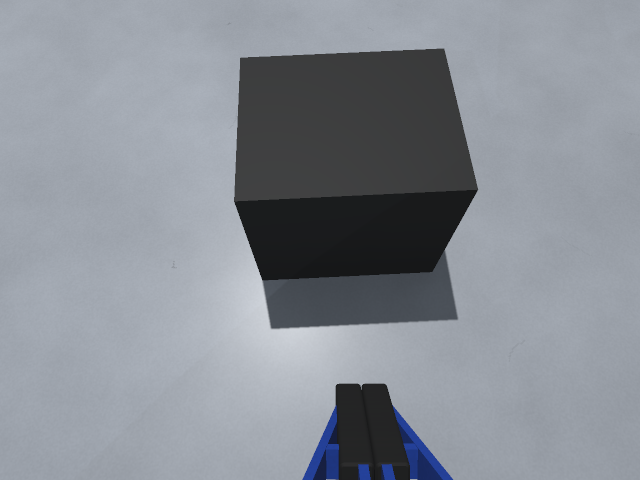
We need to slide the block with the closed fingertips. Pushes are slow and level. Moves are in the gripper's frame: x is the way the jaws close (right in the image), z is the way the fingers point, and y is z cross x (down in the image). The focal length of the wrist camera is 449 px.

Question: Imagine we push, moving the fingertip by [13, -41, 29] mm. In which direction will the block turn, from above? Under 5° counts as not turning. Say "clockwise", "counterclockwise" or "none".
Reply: counterclockwise

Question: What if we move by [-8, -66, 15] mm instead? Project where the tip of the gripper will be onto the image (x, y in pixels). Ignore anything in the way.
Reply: [332, 164]
